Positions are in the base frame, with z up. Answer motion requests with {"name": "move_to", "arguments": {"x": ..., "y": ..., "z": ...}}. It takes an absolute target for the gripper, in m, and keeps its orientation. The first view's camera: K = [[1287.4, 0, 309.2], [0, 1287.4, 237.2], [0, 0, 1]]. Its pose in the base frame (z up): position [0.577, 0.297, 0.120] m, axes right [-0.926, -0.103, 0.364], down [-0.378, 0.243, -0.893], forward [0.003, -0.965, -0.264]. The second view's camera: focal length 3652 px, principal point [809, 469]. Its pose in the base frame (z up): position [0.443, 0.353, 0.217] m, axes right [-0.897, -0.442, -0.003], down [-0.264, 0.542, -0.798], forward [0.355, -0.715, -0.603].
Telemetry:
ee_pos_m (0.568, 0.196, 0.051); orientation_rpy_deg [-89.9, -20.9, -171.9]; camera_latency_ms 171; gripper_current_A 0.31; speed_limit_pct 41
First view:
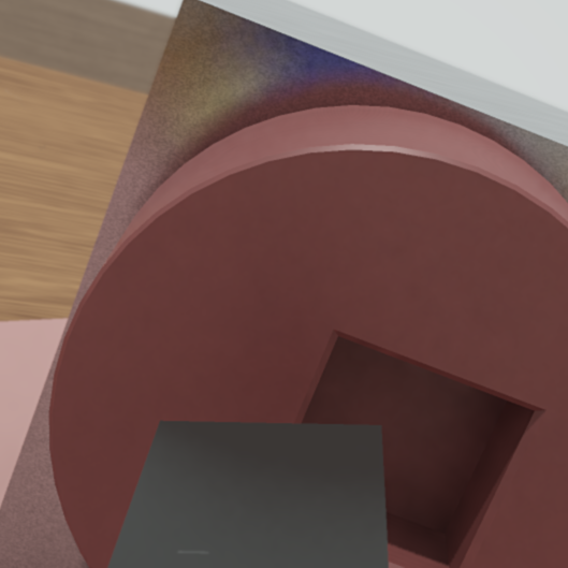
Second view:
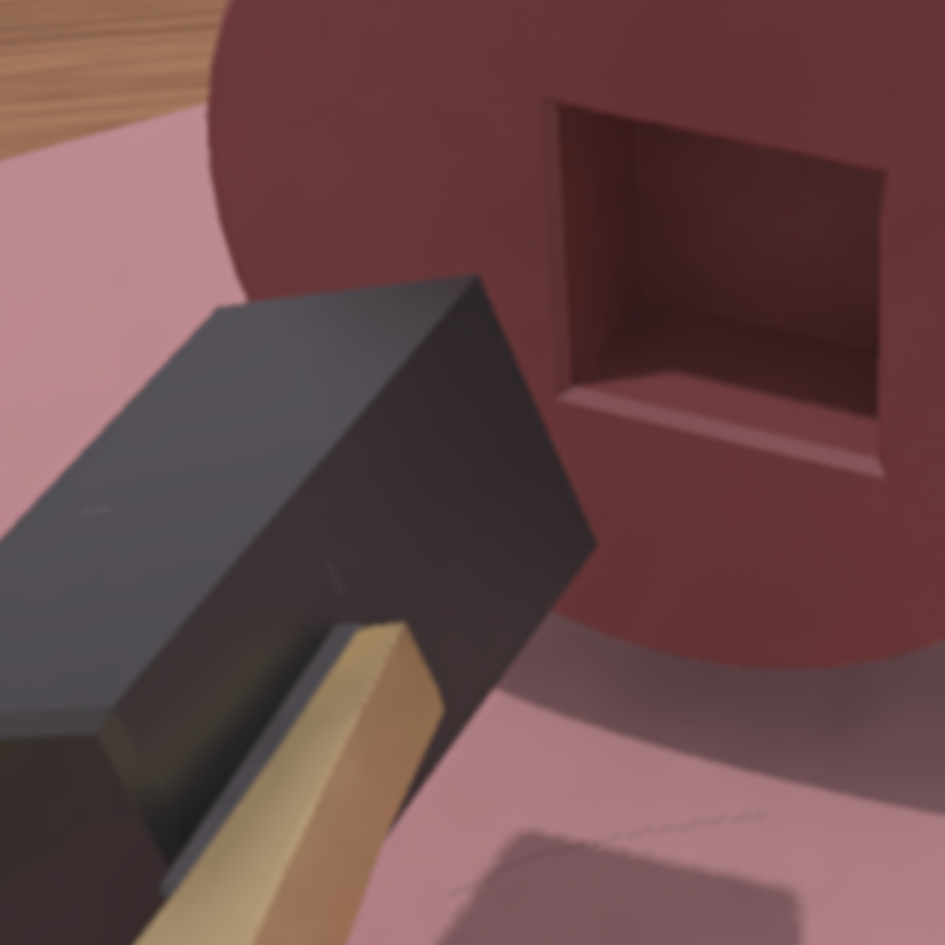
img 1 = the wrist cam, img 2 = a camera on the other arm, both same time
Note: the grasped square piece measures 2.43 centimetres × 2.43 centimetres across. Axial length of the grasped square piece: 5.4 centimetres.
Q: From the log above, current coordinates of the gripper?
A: (0.568, 0.196, 0.051)
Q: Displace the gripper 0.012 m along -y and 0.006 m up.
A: {"name": "move_to", "arguments": {"x": 0.568, "y": 0.184, "z": 0.057}}
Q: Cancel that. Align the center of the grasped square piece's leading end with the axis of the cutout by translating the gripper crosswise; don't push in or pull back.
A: {"name": "move_to", "arguments": {"x": 0.553, "y": 0.195, "z": 0.052}}
